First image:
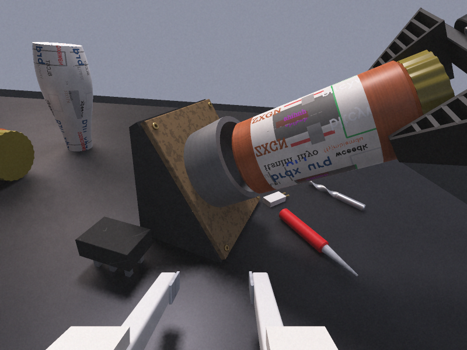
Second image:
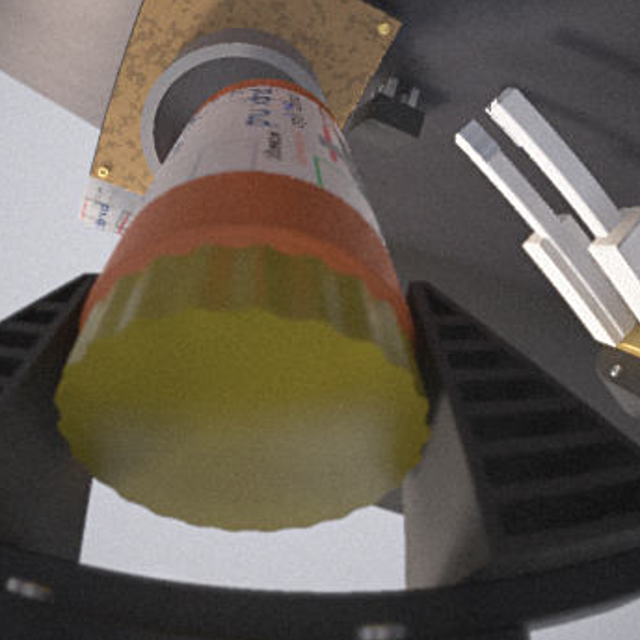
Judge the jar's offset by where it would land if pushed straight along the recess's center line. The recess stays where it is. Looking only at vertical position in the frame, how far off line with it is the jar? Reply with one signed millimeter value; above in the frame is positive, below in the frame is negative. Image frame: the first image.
-3.3 mm
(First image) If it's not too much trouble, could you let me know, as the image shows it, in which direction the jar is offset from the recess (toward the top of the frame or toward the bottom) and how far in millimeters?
Toward the bottom of the frame, 3.3 mm
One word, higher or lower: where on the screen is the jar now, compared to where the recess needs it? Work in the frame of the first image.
lower
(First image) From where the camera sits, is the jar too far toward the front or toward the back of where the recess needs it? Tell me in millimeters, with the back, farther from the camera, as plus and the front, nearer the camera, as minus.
-9.5 mm
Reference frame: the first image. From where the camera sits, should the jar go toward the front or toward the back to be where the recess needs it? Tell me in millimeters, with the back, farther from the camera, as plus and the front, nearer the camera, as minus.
+9.5 mm
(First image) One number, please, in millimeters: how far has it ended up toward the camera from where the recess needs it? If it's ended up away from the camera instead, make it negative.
+9.5 mm
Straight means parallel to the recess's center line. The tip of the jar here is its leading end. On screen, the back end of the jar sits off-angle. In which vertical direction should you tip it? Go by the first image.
Up
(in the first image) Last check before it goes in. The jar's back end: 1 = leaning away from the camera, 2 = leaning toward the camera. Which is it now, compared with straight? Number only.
1
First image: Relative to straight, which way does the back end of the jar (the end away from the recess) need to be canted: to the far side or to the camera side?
Camera side
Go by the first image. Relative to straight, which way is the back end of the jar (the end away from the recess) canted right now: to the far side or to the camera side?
Far side
